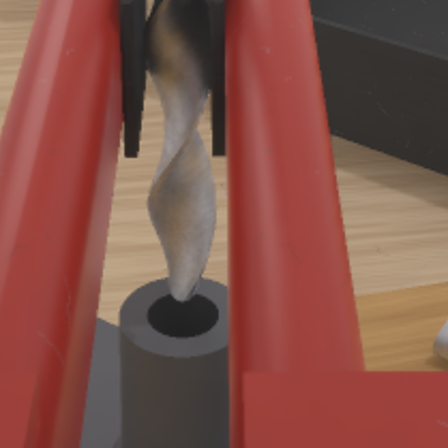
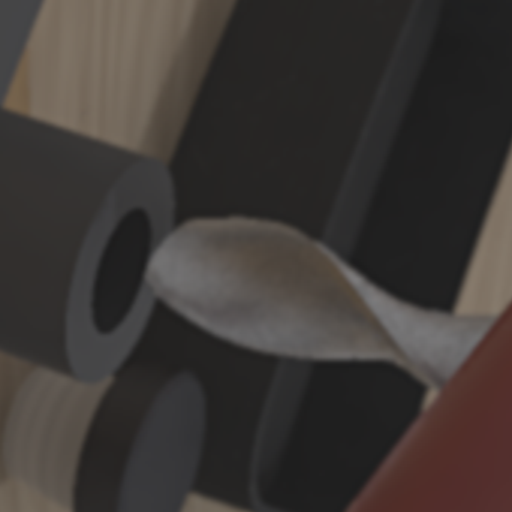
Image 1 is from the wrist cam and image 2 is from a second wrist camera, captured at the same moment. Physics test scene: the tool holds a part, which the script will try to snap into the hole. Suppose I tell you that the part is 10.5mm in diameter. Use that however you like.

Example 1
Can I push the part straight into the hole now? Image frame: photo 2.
Not yet. Swing the part's rear end 3° farther from the camera, pivoting on its leading end. Move the part 3 mm down in the image and 5 mm closer to the camera. Then slide it straight in.
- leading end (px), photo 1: (183, 279)
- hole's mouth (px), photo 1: (183, 314)
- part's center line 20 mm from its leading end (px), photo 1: (181, 166)
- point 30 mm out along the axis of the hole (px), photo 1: (181, 134)
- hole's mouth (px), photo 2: (122, 271)
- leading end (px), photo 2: (174, 253)
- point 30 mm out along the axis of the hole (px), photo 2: (451, 381)
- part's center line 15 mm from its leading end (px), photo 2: (328, 308)
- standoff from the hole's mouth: 2 mm
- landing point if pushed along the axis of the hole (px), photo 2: (151, 245)
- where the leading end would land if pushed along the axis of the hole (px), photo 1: (183, 292)
